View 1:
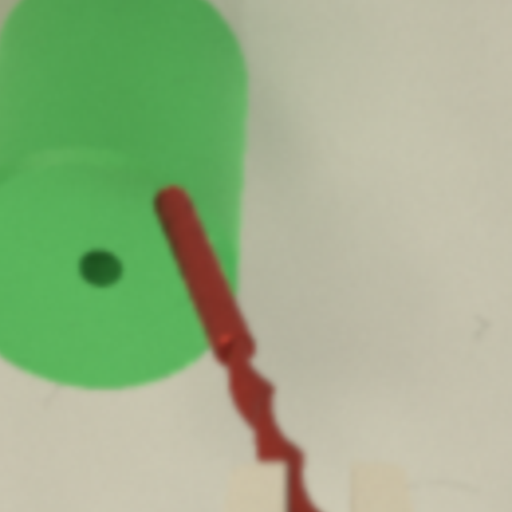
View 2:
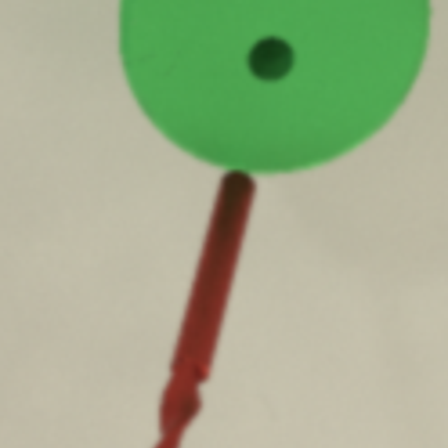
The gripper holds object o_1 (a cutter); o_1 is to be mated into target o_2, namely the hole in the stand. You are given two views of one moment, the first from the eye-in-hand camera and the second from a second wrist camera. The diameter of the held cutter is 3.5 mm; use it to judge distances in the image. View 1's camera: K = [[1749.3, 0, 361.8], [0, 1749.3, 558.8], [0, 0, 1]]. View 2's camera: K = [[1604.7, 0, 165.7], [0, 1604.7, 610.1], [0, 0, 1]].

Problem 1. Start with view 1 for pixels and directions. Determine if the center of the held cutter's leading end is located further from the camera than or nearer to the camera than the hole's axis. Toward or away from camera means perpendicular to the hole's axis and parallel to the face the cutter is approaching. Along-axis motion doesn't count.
nearer
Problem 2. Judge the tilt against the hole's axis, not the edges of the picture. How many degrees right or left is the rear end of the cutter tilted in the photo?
15° right.
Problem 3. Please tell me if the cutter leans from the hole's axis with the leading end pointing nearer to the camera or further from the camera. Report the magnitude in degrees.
further, 6 deg
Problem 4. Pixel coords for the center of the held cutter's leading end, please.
x=170, y=201
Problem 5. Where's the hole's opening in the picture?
x=100, y=268
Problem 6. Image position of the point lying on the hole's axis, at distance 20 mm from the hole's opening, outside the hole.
x=80, y=404
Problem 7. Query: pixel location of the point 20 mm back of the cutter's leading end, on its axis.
x=221, y=319
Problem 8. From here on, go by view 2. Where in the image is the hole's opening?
x=271, y=59
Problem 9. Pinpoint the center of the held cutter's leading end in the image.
x=238, y=182
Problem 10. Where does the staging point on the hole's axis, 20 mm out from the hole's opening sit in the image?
x=287, y=172
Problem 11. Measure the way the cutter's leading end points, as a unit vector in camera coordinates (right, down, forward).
[0.20, -0.80, 0.56]
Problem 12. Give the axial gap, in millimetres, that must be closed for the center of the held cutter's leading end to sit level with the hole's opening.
2 mm
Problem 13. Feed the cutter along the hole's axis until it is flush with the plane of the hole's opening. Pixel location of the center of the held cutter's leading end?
x=237, y=171
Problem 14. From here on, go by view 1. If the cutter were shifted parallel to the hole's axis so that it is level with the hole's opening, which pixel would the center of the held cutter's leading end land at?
x=172, y=188
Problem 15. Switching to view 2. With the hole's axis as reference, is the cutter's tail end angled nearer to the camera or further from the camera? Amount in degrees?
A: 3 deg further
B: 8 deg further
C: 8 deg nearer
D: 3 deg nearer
B
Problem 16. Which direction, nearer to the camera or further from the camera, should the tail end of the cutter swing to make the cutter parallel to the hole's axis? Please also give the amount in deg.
nearer, 8 deg
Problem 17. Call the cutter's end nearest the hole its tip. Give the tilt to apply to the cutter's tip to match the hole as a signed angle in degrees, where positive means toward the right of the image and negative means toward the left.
-14°
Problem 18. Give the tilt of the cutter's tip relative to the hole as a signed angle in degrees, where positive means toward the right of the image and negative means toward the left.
+14°
